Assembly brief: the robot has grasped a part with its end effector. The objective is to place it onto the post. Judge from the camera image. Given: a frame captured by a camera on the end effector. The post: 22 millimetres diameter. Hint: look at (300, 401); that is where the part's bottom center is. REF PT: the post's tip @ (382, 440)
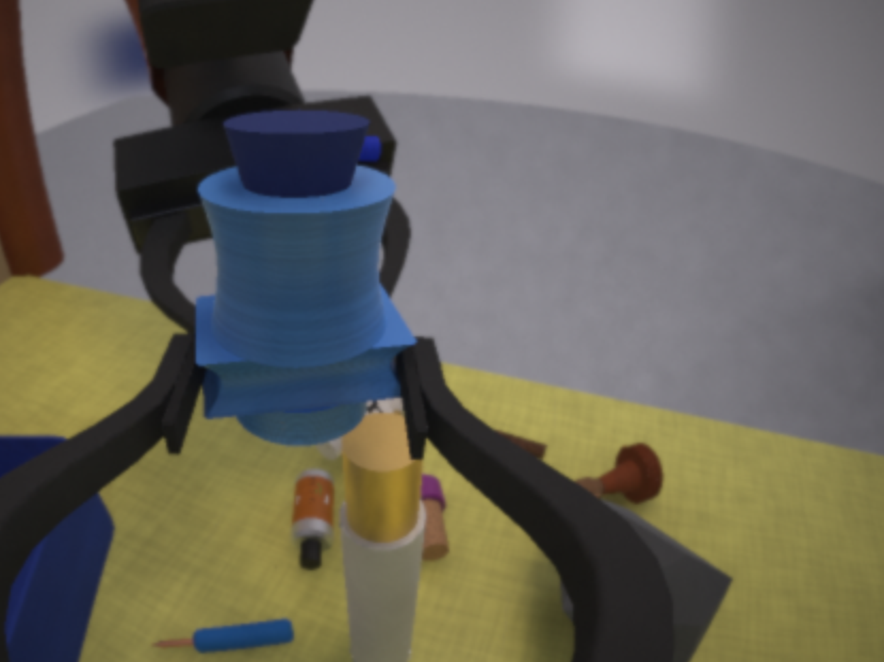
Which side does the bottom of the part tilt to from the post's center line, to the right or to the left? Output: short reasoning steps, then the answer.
Bottom at (300, 401)
50 mm back along its center line: (296, 172)
If it were straight, that would be at (274, 178)
The difference has a component of 21.5 px to the right
At about 5.79 px/mm, that's 21.5 / 5.79 = 3.7 mm
Its tail end leans asin(3.7 / 50) = 4° that way, so its bottom points to the left
So: left

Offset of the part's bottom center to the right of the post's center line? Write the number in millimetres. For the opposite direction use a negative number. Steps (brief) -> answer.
Bottom at (300, 401), post at (382, 440)
Gap along the axis ≈ 26.5 mm
Pushed straight on, it lands at (310, 481)
Its miss has a component of 74.6 px to the left
Scale that way ≈ 3.92 px/mm
Offset = 74.6 / 3.92 = 19.0 mm
So: -19.0

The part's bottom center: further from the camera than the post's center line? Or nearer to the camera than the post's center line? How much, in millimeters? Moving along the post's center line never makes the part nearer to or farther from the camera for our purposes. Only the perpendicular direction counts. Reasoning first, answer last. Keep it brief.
Bottom at (300, 401), post at (382, 440)
Gap along the axis ≈ 26.5 mm
Pushed straight on, it lands at (310, 481)
Its miss has a component of 36.8 px nearer to the camera
Scale that way ≈ 2.86 px/mm
Offset = 36.8 / 2.86 = 12.9 mm
So: 12.9 mm nearer

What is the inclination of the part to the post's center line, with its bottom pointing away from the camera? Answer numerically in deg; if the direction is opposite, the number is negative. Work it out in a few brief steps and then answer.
If it were straight, the part would be seen about 49° from end-on
It's seen about 52° from end-on
Its tail end leans 52 - 49 = 3° further from the camera, so its bottom points nearer to the camera
So: -3

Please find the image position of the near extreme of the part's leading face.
(298, 447)

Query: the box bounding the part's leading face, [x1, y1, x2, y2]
[233, 364, 367, 447]

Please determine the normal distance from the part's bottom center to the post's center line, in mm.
23.0

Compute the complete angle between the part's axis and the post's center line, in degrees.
6
